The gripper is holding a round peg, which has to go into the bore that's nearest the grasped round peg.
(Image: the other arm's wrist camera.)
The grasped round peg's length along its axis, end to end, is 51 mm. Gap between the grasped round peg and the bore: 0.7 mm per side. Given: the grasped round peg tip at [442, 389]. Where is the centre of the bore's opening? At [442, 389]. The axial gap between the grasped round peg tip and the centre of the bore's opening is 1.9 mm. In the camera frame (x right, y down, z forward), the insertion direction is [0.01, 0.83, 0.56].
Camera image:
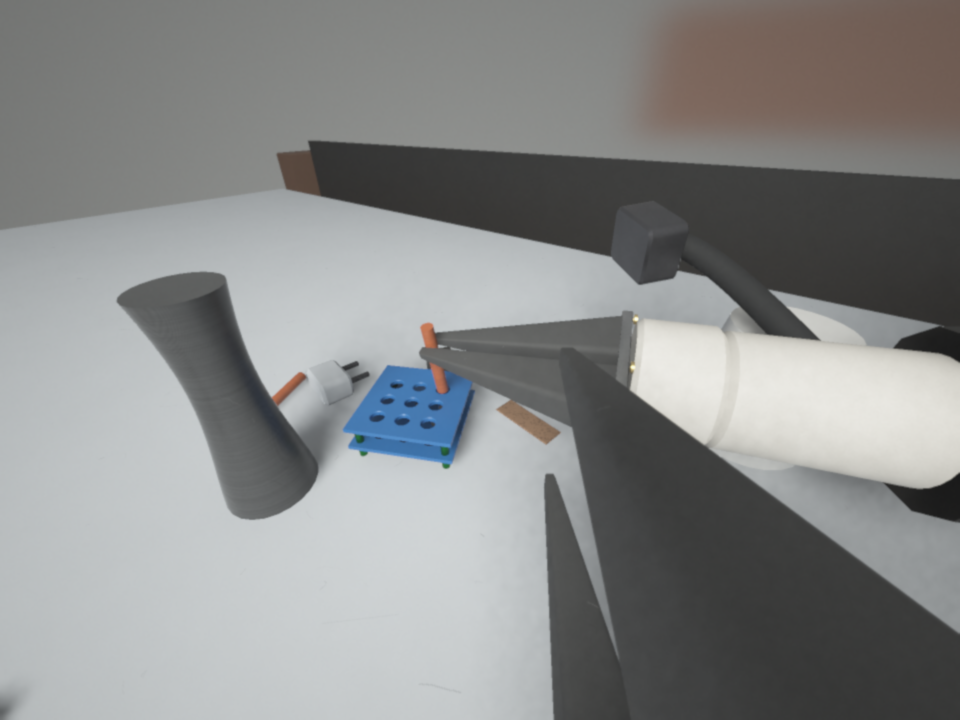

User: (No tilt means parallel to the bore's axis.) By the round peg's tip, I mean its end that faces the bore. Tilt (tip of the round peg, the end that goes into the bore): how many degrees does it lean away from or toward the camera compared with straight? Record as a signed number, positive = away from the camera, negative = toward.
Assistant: 8°
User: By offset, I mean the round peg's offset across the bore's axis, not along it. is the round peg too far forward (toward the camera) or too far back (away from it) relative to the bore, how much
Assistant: too far forward, 2 mm
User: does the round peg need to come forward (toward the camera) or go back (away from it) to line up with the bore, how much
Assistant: back, 2 mm
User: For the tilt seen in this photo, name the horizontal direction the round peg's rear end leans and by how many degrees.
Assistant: Left, 7°
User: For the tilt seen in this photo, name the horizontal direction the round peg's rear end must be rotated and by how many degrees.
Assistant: Right, 7°
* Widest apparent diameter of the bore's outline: 13 px
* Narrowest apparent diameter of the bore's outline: 8 px
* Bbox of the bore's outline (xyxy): [436, 385, 449, 393]
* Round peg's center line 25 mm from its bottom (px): [435, 361]
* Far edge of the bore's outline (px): [442, 385]
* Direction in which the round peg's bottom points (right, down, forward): [0.11, 0.73, 0.67]
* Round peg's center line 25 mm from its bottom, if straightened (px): [440, 357]
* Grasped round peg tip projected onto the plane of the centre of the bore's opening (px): [443, 391]
